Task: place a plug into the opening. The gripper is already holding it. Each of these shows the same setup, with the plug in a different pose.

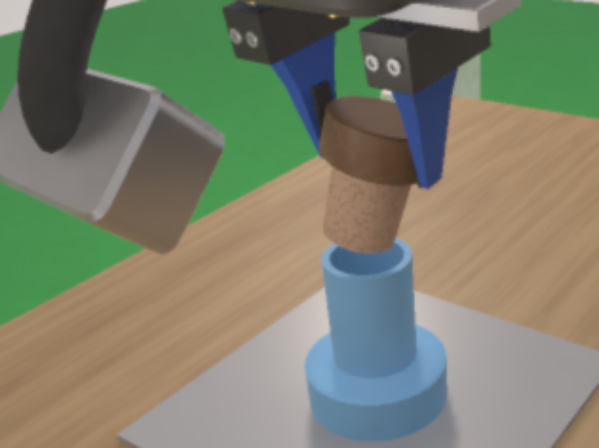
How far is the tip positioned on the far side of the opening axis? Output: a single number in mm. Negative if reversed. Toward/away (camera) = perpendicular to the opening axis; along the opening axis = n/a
-5.1
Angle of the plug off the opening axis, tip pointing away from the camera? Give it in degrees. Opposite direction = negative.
0
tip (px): (358, 235)
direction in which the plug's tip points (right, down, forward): [-0.24, 0.84, 0.49]
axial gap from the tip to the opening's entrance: 11.8 mm

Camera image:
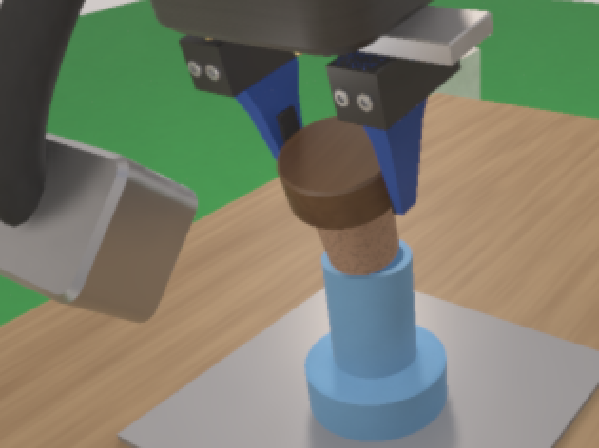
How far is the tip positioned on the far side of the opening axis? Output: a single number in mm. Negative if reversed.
-8.1
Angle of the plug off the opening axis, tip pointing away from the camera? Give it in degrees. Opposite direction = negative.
17
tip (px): (363, 248)
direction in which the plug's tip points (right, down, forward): [0.14, 0.63, 0.76]
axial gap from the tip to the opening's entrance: 7.8 mm

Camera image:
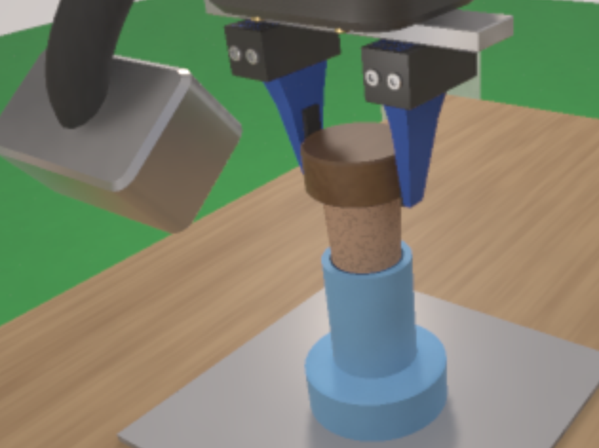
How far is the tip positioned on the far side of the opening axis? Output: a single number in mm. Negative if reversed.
0.0
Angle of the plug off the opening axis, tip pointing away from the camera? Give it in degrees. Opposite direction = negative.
0
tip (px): (366, 255)
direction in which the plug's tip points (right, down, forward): [0.04, 0.84, 0.54]
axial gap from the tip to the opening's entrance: 0.1 mm
